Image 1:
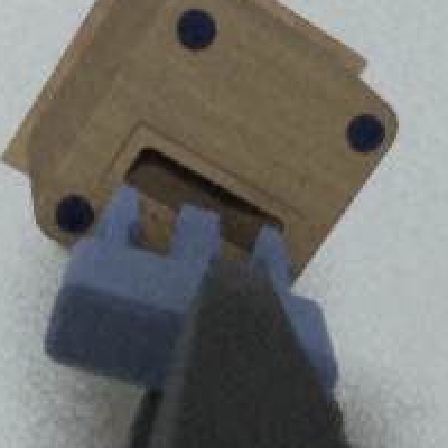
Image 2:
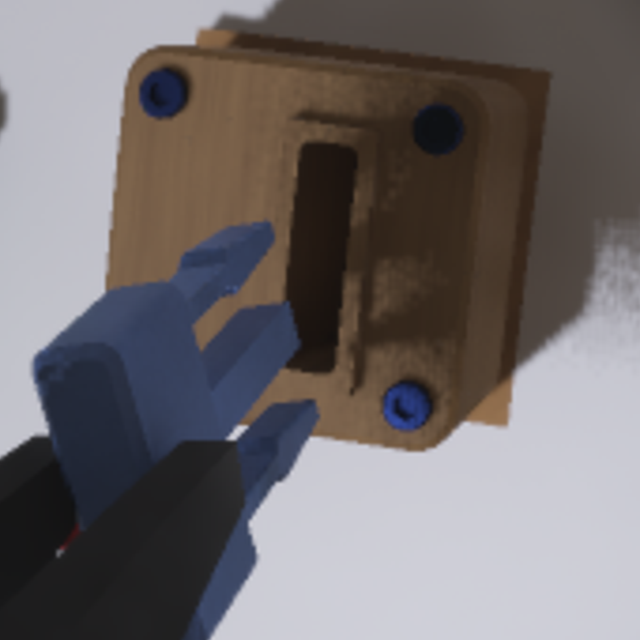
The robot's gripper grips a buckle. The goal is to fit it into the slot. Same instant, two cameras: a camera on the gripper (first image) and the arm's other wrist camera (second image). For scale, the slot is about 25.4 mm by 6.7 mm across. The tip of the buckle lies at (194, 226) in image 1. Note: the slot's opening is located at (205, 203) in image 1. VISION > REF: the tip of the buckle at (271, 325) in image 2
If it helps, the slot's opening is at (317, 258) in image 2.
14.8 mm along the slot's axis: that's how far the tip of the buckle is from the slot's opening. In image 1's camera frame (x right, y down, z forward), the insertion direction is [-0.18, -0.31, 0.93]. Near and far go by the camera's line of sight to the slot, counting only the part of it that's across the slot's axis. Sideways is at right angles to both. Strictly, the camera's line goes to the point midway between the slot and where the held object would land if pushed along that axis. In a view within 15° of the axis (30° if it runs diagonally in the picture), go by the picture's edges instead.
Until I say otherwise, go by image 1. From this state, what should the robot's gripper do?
Tilt the buckle's tail end 7° right and 10° to the far side, pivoting on its tip. Roll it 16° clockwise, as seen from its tail end. Shift the buckle 3 mm right and 5 mm to the far side. Then guide it straight in.
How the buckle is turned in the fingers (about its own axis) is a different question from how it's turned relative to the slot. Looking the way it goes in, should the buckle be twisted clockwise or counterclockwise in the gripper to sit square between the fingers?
It should be twisted clockwise in the gripper.
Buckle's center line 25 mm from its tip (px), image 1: (192, 294)
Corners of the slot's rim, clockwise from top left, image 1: (145, 142), (288, 223), (262, 260), (119, 181)
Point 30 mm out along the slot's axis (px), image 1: (251, 298)
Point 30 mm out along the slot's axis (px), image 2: (232, 291)
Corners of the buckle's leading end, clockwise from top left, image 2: (222, 227), (270, 220), (320, 419), (273, 425)
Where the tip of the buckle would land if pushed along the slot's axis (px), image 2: (310, 306)
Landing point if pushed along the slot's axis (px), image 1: (176, 184)
